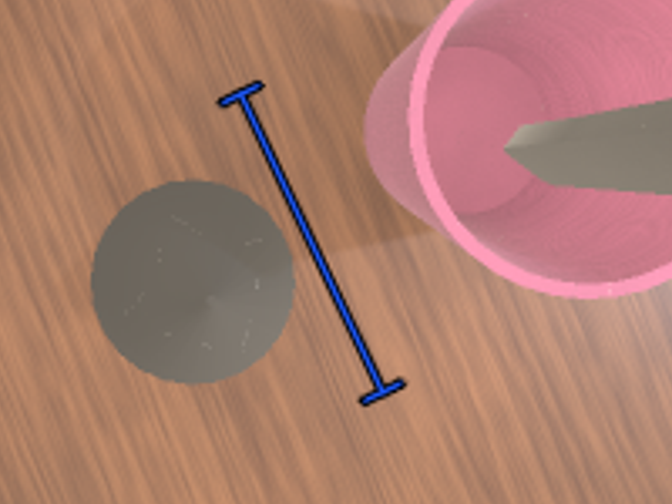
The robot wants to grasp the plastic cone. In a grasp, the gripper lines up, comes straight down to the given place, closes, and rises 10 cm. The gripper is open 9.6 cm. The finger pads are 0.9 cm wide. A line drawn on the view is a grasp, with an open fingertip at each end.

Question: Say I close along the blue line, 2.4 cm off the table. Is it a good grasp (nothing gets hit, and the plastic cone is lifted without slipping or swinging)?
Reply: No.
